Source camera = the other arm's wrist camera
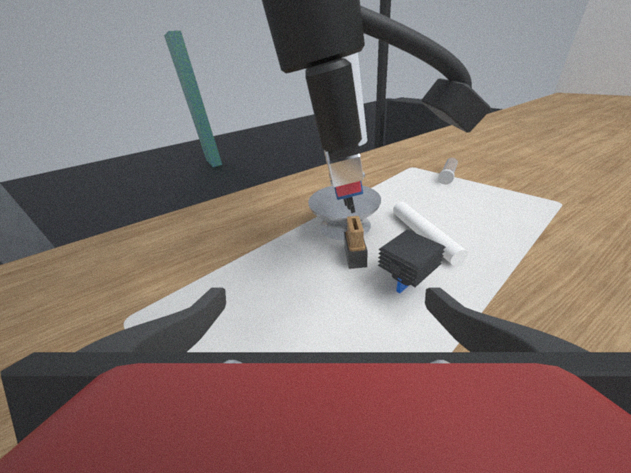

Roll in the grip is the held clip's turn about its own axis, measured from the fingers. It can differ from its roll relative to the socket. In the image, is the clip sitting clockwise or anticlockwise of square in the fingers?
anticlockwise
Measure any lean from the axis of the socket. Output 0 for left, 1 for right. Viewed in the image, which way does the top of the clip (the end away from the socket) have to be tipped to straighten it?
1
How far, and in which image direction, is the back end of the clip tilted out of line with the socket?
9° to the left
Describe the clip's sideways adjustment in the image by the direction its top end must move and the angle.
Right, 9°
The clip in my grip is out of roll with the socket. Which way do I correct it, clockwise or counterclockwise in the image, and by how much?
Clockwise, by 13°.
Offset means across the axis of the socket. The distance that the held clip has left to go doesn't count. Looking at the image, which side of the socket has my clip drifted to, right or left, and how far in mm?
Left, 5.3 mm
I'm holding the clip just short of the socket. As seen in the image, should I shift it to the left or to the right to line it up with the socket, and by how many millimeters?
To the right, 5.3 mm
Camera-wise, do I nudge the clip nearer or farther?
nearer
